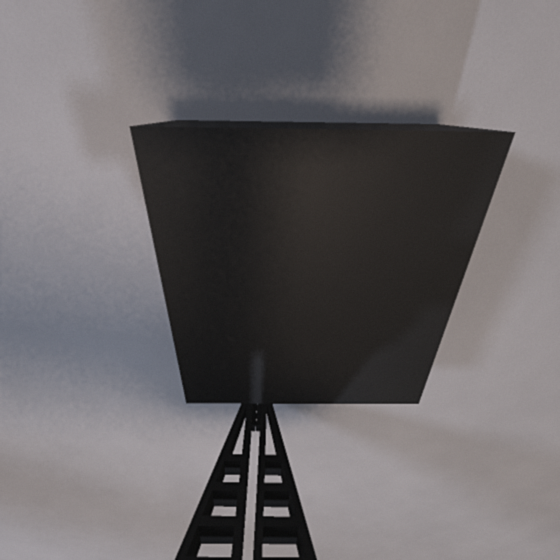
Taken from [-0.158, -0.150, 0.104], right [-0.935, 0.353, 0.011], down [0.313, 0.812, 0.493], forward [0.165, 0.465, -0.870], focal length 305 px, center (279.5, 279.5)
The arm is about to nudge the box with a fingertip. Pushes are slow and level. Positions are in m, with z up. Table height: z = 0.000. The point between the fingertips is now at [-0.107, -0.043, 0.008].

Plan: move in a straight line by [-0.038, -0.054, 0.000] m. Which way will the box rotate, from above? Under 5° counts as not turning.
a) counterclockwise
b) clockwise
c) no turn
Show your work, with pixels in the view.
The push goes from [257, 399] to [297, 279].
In the view, it goes mostly up.
The center of mass is at [305, 270]. Projected to the push's height, it's at [303, 258].
The push's line passes through the center of mass.
Pushing up, through the center of mass, slides it with almost no turn.
Answer: c
